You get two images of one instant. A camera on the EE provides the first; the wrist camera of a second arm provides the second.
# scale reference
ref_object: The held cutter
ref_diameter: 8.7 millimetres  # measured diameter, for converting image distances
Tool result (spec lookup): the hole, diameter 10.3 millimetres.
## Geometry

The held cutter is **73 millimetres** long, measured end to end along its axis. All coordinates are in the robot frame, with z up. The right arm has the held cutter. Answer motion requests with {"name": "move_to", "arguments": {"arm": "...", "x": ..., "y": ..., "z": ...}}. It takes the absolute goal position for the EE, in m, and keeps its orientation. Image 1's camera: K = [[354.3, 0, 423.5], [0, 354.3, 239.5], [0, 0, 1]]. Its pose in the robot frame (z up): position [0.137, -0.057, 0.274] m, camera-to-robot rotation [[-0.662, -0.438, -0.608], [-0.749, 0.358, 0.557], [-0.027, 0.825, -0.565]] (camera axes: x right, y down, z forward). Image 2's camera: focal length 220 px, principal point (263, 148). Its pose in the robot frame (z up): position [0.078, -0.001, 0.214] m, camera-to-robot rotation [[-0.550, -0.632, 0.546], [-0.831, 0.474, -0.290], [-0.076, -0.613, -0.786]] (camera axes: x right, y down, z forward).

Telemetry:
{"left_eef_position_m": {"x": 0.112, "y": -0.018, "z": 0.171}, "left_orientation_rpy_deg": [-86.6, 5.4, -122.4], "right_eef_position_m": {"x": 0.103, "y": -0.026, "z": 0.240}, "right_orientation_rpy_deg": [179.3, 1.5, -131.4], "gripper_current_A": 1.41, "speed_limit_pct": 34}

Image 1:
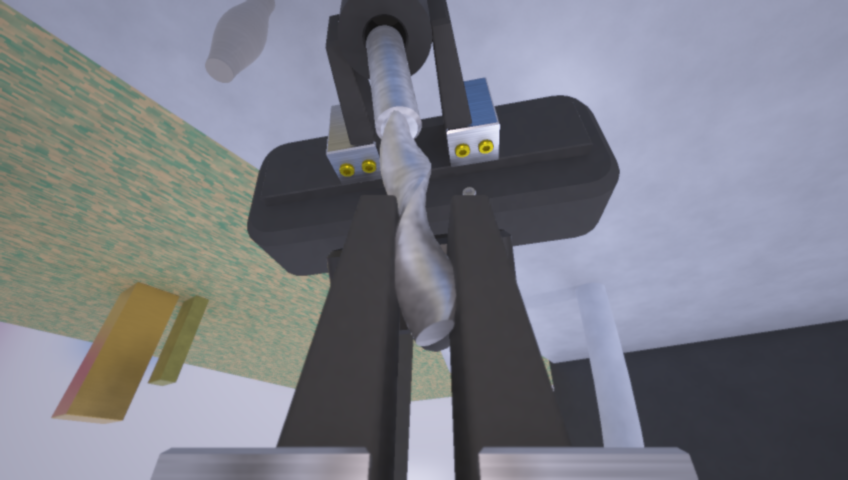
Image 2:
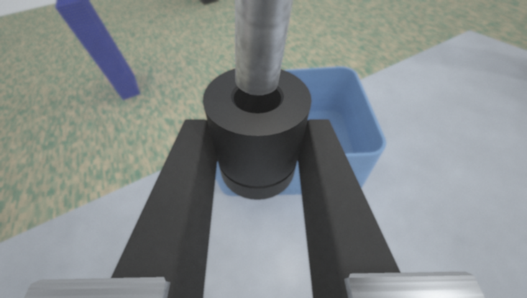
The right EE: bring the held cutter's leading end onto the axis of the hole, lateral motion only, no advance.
{"name": "move_to", "arguments": {"arm": "right", "x": 0.103, "y": -0.026, "z": 0.240}}
